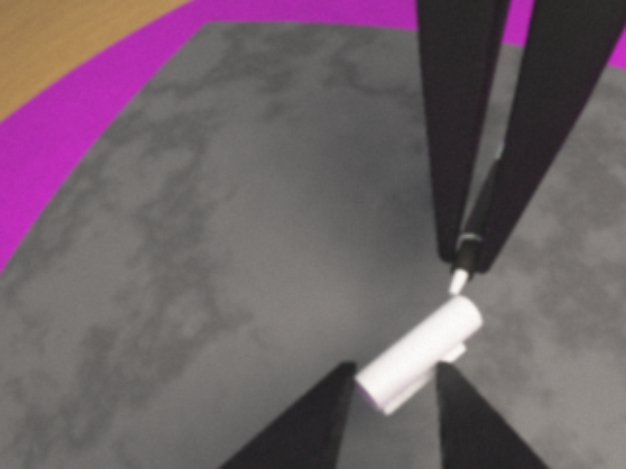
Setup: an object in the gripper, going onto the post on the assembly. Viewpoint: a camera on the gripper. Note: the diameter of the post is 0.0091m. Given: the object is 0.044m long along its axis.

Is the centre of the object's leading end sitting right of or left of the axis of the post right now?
right
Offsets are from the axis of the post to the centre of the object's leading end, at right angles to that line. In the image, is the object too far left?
No
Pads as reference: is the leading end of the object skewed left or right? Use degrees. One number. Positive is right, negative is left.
+48
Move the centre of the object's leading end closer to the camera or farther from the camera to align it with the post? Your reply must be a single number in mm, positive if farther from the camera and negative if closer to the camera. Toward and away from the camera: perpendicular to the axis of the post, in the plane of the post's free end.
-1.9
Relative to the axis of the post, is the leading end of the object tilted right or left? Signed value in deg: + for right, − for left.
+26
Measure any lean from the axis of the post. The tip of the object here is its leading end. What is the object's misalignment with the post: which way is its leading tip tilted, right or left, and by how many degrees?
Right, 26 degrees
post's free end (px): (452, 293)
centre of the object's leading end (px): (467, 311)
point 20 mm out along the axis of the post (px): (430, 344)
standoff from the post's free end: 2.9 mm
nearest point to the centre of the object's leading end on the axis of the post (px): (449, 300)
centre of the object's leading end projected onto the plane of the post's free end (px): (470, 304)
